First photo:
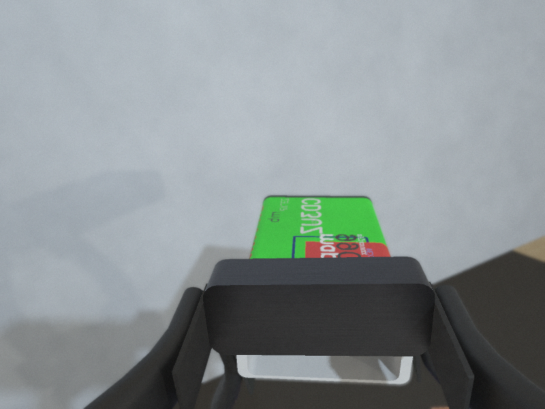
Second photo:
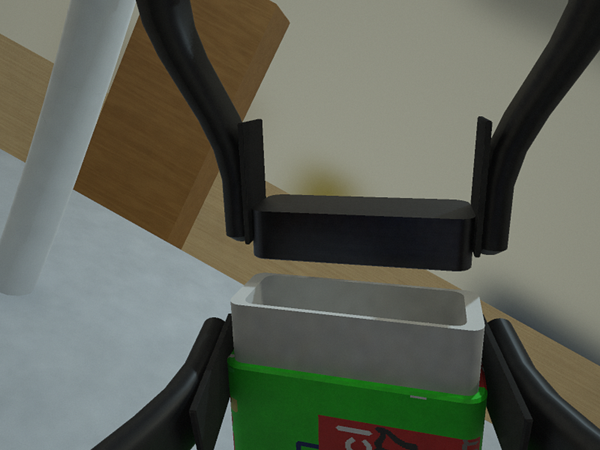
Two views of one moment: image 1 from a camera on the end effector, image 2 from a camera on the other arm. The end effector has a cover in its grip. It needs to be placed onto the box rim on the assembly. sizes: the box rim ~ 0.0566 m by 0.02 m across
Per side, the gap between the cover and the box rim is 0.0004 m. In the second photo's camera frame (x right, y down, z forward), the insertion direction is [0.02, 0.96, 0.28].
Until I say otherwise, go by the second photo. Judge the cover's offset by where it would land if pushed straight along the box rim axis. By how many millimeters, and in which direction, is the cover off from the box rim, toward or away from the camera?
27 mm away from the camera

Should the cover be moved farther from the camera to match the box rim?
No

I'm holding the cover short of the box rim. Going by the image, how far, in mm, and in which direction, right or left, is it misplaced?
1 mm, right

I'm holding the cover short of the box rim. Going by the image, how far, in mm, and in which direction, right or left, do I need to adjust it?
1 mm, left

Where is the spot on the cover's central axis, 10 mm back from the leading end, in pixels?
[360, 218]

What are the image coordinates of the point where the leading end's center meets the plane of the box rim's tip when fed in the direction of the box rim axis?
[359, 257]

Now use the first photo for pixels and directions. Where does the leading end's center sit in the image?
[315, 291]

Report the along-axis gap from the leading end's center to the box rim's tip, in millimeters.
2 mm

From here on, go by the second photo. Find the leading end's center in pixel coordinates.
[360, 251]

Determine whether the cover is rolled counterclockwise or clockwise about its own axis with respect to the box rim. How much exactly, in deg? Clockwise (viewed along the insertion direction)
Counterclockwise, 2°

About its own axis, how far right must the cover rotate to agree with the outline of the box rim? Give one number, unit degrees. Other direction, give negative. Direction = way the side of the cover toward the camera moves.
-2

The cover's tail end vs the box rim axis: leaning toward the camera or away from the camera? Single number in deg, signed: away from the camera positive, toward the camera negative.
1

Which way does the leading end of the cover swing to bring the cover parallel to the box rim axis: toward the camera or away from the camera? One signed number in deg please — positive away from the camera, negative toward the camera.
1

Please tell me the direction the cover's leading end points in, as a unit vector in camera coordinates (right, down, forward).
[0.02, 0.96, 0.27]

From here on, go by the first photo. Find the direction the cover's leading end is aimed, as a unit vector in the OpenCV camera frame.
[0.08, -0.39, 0.92]

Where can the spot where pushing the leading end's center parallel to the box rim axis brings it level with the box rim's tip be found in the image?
[315, 287]

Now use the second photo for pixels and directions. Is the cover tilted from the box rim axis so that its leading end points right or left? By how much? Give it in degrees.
0°

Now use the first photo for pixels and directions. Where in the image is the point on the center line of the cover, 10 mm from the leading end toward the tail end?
[316, 312]

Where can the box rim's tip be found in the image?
[322, 357]

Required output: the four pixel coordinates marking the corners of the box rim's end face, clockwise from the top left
[234, 329], [415, 336], [408, 384], [238, 377]

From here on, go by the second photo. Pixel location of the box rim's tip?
[353, 297]

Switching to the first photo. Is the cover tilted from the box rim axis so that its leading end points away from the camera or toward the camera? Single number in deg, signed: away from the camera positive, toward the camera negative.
1

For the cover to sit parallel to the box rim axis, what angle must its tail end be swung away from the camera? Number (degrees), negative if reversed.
1

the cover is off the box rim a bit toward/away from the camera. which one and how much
toward, 27 mm

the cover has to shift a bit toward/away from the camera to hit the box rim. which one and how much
away, 27 mm

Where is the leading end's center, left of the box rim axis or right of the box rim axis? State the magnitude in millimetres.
Left, 1 mm

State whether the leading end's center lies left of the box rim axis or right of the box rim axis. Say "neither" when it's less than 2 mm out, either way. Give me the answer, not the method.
neither
